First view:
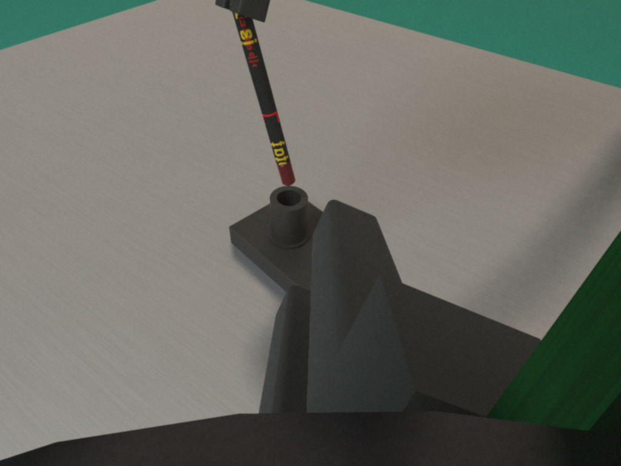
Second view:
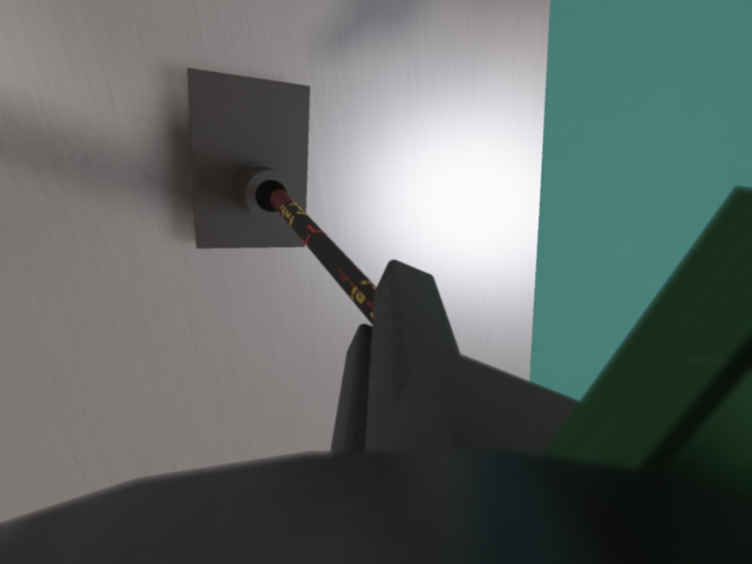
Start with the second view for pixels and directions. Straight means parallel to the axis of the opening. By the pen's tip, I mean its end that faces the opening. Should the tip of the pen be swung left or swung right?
It should be swung right.

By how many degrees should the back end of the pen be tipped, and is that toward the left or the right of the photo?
6°, toward the left.

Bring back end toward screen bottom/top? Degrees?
Toward screen top, 13°

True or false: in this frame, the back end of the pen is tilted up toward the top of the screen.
False

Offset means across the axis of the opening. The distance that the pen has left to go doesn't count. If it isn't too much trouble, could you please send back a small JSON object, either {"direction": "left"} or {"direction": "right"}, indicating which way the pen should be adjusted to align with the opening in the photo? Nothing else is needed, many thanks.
{"direction": "left"}

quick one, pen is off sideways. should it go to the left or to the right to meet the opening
to the left

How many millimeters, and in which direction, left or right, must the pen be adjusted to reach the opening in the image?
0.8 mm, left

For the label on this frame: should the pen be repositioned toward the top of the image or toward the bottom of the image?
Bottom

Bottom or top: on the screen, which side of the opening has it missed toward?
top

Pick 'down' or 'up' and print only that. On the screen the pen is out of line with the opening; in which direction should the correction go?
down
